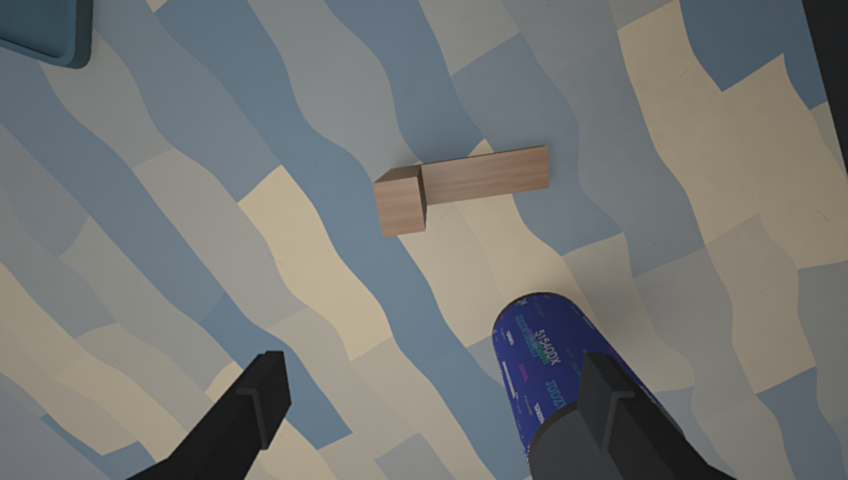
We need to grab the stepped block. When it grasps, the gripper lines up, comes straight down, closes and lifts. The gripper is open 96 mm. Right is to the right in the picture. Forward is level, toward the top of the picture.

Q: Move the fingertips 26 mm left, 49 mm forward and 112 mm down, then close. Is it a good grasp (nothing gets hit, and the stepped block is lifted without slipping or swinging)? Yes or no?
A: Yes
